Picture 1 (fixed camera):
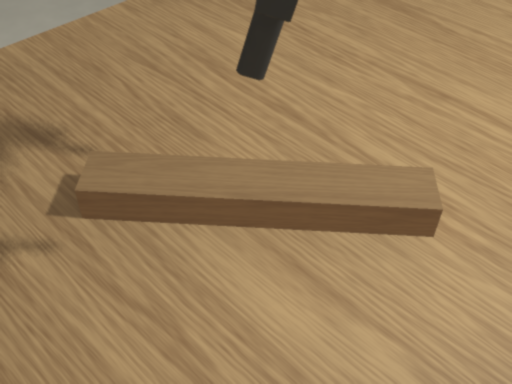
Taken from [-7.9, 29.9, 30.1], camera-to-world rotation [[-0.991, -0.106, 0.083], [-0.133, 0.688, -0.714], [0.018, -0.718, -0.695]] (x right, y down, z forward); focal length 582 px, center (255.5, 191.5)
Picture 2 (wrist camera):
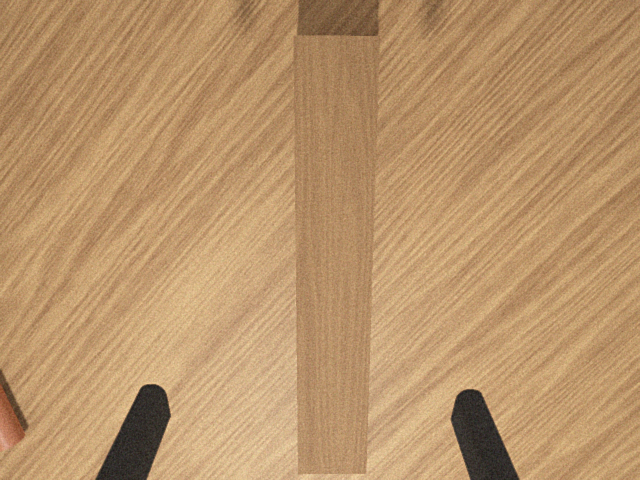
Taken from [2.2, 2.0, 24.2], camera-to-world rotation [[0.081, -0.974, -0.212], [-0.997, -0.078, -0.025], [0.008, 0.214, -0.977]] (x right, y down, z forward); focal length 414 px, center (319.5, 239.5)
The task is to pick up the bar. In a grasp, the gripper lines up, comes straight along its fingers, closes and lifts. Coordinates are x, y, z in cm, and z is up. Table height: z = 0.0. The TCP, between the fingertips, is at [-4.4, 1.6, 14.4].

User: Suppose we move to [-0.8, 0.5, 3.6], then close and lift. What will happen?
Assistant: The fingers miss it, and close on air.

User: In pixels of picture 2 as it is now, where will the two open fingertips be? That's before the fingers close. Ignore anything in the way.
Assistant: [266, 211] and [415, 214]
